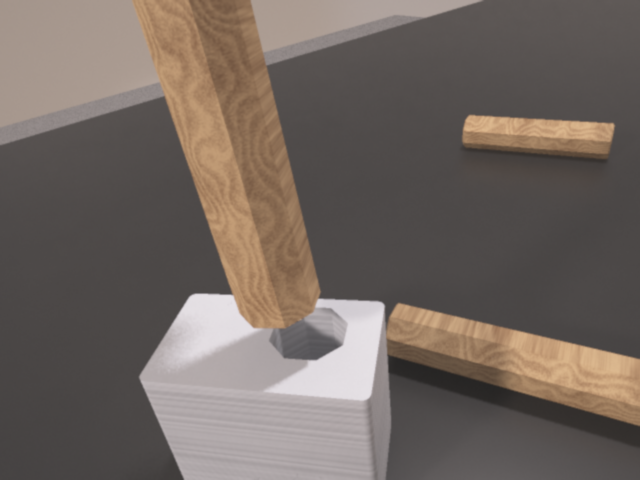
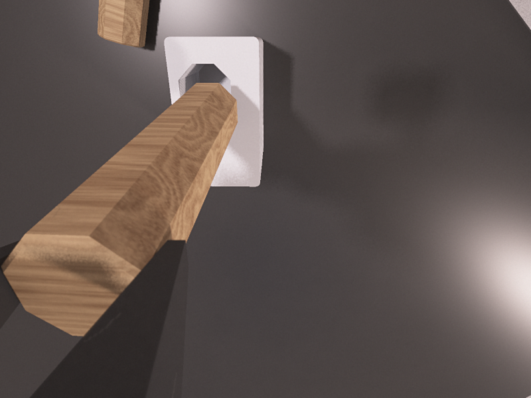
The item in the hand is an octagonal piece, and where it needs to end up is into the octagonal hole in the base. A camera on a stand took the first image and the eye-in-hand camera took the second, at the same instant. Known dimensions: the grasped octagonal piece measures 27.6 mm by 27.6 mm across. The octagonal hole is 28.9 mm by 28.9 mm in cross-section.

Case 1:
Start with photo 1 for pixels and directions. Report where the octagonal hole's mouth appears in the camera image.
(308, 331)
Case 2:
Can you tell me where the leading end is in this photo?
(280, 305)
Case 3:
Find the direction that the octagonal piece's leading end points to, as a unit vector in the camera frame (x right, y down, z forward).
[0.19, 0.85, 0.49]
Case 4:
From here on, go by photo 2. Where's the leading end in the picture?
(211, 110)
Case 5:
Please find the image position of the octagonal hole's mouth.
(205, 91)
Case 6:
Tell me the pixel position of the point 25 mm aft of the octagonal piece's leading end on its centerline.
(199, 126)
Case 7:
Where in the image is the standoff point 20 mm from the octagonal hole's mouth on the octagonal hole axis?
(197, 97)
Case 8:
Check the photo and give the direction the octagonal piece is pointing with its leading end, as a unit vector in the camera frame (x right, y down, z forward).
[0.06, -0.52, 0.85]
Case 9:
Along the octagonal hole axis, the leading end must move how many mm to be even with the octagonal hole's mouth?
18.0 mm
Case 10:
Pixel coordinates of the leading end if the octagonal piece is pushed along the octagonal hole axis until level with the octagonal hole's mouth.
(216, 104)
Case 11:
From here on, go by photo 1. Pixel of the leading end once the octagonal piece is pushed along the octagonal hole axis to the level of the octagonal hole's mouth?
(288, 341)
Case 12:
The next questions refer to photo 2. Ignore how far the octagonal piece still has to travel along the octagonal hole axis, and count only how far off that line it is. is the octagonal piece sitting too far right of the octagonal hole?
yes
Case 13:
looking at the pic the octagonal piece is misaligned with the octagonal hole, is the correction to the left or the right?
to the left
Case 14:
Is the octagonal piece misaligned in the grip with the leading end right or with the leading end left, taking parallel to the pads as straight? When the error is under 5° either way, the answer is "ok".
ok
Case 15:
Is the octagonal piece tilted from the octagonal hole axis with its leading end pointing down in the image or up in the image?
Up
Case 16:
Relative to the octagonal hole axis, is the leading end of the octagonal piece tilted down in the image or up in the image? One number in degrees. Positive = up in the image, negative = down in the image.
5
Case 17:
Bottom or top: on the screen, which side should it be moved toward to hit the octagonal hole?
top
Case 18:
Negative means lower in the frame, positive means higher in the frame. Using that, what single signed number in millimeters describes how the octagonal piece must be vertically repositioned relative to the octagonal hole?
+6.7 mm
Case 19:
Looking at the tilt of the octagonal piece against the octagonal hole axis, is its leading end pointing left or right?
Right
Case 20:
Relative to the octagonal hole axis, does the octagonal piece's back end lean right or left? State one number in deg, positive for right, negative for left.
-2
